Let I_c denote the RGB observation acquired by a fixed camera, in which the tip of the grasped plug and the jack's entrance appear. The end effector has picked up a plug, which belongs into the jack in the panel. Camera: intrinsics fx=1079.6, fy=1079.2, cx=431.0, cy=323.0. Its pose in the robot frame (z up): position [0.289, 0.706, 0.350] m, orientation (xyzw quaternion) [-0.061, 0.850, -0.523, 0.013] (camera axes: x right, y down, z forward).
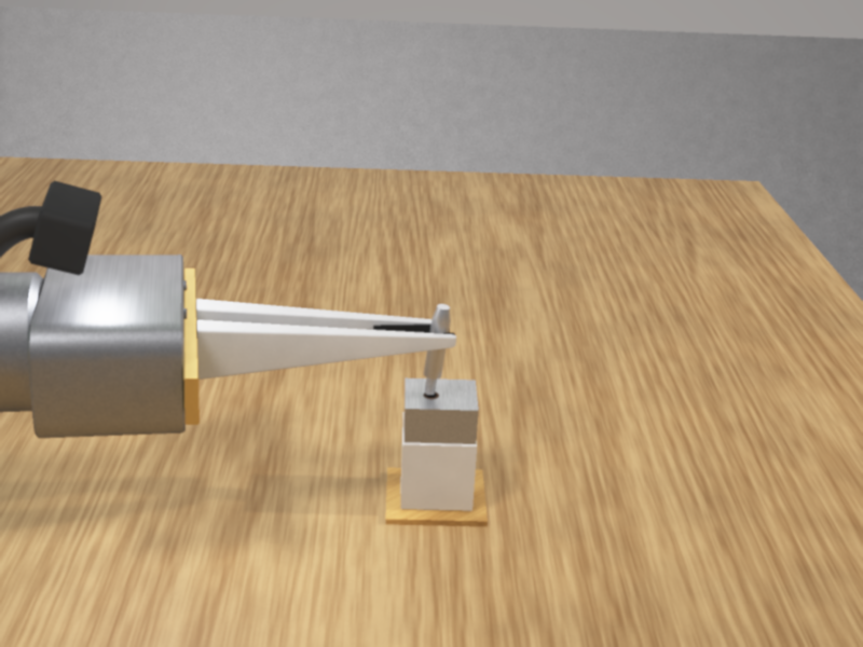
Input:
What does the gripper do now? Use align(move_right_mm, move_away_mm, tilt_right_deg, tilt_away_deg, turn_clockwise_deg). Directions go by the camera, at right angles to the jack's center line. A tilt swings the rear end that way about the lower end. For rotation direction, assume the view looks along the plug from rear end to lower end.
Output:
align(1.0, 0.5, -6, -1, 0)

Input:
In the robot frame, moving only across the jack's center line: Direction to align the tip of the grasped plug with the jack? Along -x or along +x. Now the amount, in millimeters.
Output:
0.9 mm -x

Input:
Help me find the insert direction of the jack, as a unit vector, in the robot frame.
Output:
[0.00, 0.00, -1.00]

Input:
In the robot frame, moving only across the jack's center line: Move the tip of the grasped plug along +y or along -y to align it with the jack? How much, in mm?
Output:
0.6 mm -y

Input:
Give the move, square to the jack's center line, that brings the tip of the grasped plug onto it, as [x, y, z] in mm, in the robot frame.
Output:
[-0.9, -0.6, 0.0]

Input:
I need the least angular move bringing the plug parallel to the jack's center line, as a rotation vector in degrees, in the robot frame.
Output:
[-2, 6, 0]

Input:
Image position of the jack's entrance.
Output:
[431, 395]

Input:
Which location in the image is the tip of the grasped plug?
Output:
[429, 393]

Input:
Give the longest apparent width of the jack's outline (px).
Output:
11

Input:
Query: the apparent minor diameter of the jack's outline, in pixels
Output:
6

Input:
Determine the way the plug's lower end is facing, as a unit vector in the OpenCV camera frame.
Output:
[-0.14, 0.89, 0.43]

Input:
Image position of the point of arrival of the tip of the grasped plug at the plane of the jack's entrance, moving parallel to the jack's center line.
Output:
[429, 395]
